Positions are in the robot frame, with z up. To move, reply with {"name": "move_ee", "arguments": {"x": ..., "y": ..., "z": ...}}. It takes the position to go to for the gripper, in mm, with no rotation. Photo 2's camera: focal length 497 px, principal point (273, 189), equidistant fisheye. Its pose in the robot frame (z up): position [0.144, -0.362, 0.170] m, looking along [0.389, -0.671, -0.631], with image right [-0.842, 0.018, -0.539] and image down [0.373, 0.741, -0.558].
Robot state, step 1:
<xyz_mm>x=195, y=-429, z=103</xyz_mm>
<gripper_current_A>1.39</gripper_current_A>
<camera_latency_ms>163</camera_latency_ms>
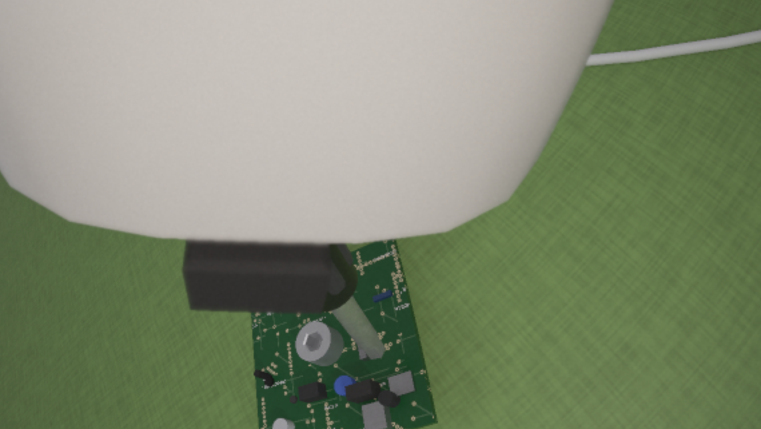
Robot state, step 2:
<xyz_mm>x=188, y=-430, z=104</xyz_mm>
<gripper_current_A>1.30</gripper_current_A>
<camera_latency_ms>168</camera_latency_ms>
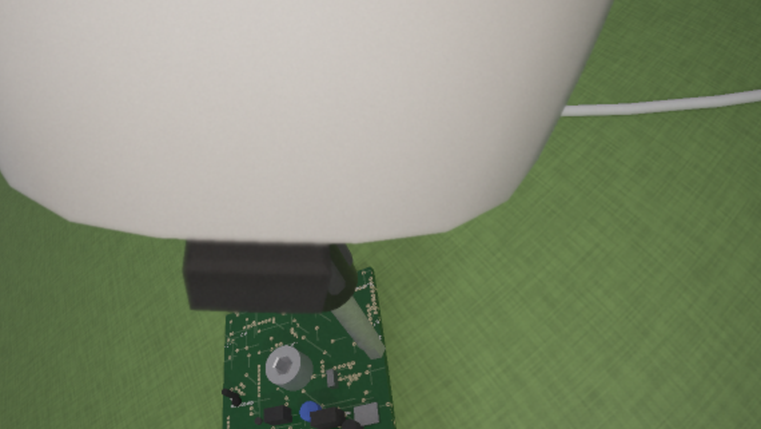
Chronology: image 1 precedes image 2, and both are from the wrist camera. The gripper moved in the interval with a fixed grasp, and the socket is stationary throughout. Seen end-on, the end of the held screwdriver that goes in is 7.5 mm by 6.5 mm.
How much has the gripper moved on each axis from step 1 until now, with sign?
x=-7, y=-1, z=1
